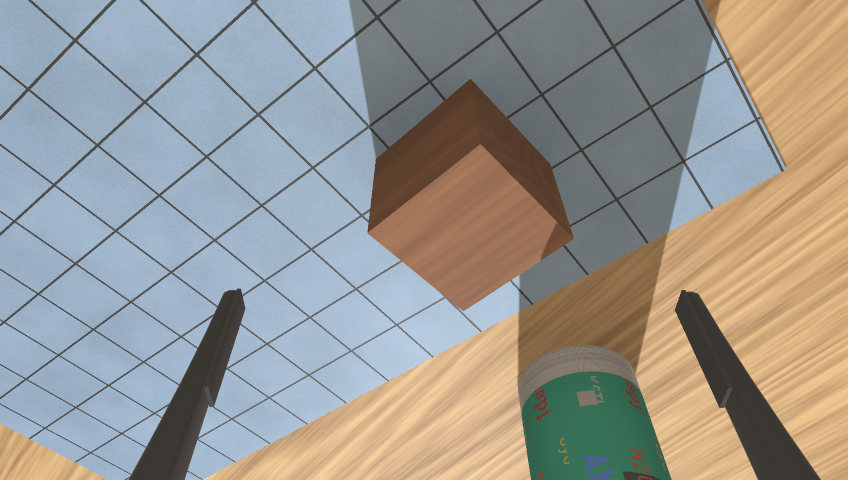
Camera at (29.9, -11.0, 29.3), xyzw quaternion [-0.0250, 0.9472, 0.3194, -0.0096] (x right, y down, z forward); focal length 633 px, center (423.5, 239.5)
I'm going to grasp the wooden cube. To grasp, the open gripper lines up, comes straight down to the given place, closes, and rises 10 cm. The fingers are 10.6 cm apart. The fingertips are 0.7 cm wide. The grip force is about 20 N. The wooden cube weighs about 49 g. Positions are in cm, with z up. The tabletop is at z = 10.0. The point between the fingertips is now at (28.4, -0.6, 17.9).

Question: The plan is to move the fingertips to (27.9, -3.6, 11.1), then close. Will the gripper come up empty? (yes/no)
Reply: yes

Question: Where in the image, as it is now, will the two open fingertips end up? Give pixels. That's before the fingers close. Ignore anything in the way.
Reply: (296, 70) and (649, 72)
